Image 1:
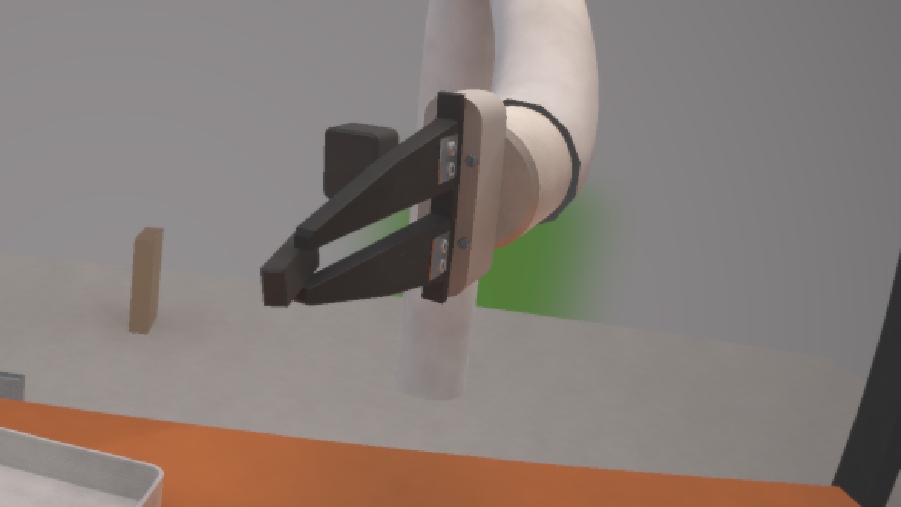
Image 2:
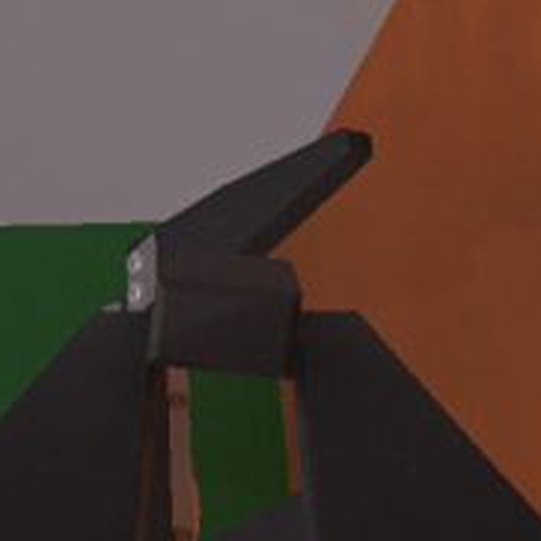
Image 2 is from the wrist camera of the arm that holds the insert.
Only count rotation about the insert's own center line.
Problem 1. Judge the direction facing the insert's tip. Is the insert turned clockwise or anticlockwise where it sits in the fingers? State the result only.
anticlockwise
